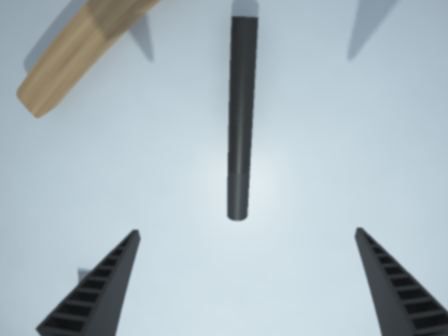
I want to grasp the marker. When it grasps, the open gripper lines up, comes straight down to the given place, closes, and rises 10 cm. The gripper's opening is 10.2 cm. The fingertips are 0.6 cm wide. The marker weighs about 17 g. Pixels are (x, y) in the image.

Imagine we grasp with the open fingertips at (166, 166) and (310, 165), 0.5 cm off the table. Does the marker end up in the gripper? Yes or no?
Yes
